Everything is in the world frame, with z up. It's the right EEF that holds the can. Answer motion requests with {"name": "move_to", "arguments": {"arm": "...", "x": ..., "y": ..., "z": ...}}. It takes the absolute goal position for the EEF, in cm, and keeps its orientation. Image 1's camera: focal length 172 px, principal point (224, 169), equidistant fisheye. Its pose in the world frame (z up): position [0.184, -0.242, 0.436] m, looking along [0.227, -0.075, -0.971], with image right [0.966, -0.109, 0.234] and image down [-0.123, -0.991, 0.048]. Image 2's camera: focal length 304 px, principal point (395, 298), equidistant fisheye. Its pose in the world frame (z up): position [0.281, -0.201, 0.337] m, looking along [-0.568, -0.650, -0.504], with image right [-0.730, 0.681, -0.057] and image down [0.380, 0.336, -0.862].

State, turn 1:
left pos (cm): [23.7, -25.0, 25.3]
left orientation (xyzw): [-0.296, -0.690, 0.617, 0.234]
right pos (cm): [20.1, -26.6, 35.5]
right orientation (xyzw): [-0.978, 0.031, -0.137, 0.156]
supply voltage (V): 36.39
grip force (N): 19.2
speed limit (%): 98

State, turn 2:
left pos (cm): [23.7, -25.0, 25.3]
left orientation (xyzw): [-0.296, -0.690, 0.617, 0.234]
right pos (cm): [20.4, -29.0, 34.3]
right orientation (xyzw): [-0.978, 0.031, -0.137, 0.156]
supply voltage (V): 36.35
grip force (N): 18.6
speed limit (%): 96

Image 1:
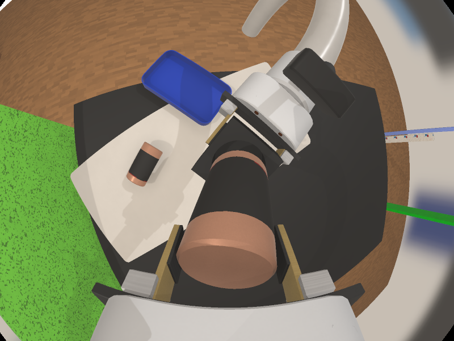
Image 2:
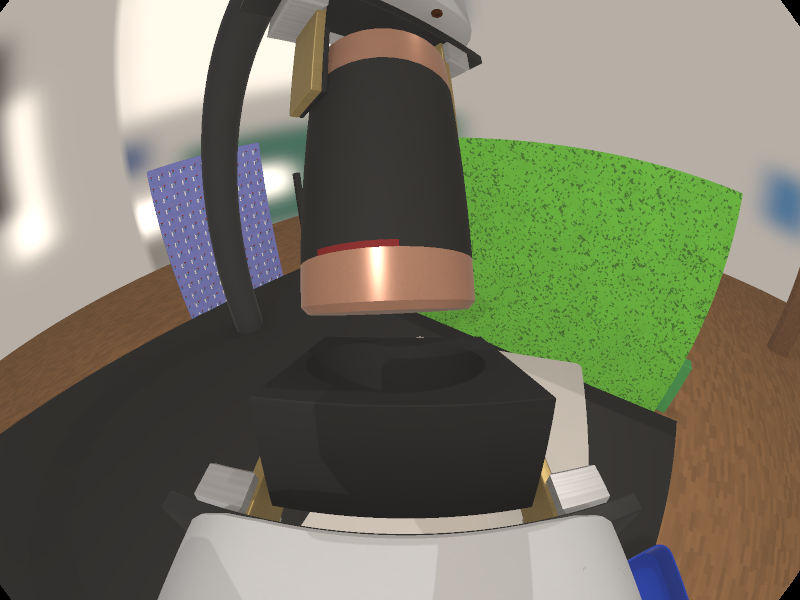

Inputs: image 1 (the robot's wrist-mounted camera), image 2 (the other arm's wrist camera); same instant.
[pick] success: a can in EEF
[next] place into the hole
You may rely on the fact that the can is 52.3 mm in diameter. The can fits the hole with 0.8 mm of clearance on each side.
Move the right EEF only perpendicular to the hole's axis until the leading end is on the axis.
{"name": "move_to", "arguments": {"arm": "right", "x": 20.4, "y": -28.7, "z": 34.4}}
